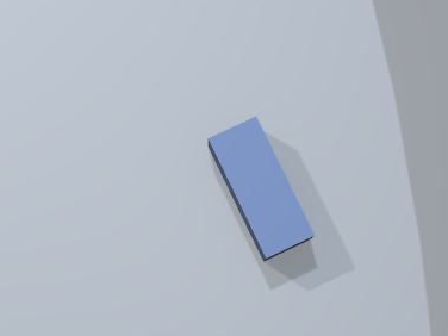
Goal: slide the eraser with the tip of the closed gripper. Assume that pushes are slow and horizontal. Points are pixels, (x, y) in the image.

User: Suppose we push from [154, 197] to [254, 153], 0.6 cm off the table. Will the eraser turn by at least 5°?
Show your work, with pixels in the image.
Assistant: In the image, it goes mostly right.
The center of mass is at [259, 189].
The push's line passes above the center of mass.
Pushing right, above the center of mass, turns it clockwise.
Answer: Yes
